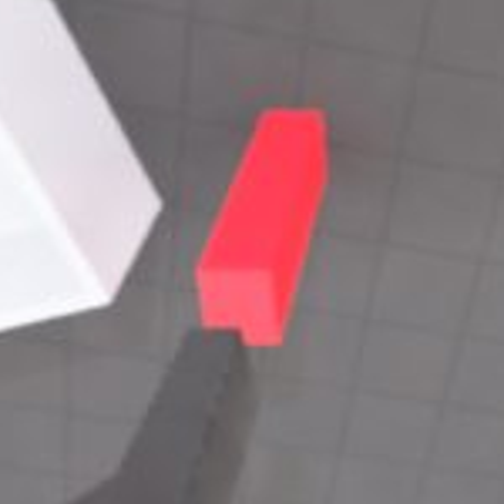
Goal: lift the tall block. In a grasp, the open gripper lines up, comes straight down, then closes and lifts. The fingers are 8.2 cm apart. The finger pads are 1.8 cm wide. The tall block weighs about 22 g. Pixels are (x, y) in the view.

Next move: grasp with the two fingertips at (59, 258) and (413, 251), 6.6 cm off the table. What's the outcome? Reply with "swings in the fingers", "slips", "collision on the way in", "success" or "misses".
success
